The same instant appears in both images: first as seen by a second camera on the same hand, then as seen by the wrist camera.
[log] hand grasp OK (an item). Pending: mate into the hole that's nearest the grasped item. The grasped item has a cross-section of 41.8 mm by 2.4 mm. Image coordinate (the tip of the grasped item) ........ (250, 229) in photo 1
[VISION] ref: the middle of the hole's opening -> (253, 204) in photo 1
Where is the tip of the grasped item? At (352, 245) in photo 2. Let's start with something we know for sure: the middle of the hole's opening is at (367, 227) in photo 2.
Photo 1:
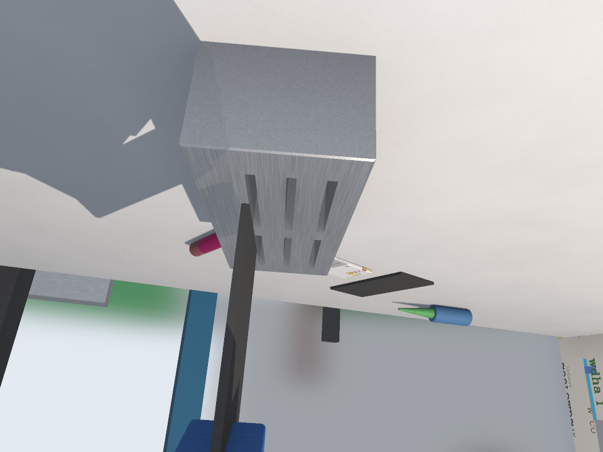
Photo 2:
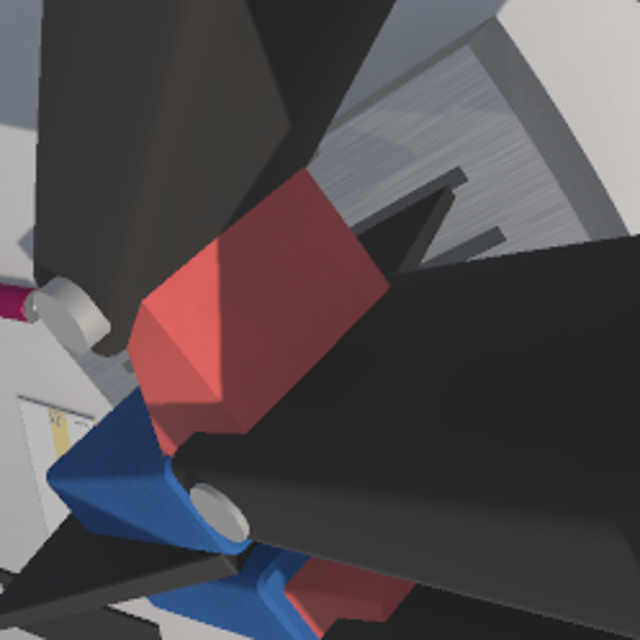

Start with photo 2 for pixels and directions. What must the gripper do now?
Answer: It's lined up and straight, so push it straight in.
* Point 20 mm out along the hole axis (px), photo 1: (247, 262)
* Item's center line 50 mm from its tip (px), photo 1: (231, 393)
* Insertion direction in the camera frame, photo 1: [0.06, -0.93, 0.36]
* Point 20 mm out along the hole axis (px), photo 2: (332, 274)
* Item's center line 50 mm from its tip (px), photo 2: (230, 408)
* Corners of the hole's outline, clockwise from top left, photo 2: (278, 269), (458, 165), (469, 180), (287, 281)
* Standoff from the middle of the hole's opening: 9.0 mm
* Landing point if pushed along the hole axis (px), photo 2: (367, 225)
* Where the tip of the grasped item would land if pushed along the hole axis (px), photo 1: (253, 204)
